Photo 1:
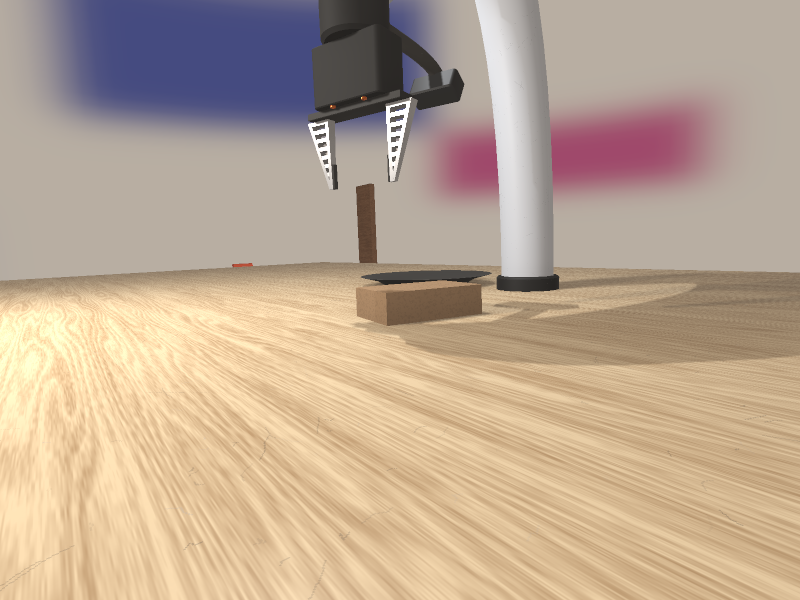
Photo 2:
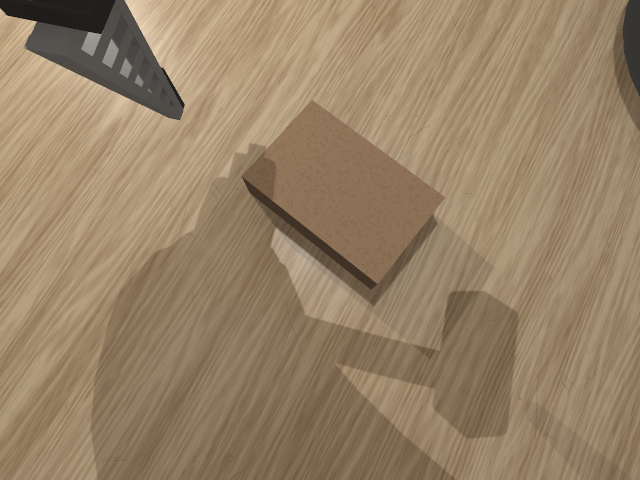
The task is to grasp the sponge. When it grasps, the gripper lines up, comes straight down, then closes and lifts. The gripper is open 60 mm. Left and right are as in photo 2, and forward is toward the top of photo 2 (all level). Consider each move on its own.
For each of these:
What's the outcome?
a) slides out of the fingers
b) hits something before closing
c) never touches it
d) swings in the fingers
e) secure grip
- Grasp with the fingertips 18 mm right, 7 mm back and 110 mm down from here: a
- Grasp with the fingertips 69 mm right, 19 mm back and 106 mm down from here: b
